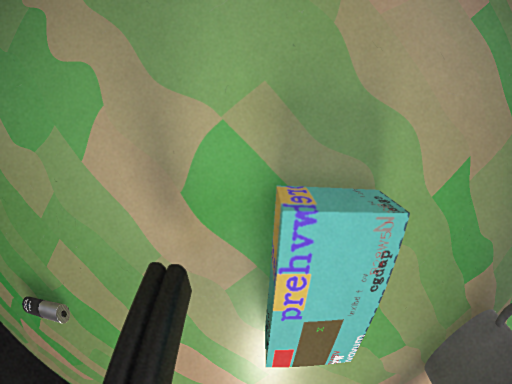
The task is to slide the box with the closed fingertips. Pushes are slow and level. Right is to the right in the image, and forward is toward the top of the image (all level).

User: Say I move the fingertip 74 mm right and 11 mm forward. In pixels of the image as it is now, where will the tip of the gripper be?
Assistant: (363, 252)

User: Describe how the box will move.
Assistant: It slides, and turns clockwise by about 45° (seen from above).
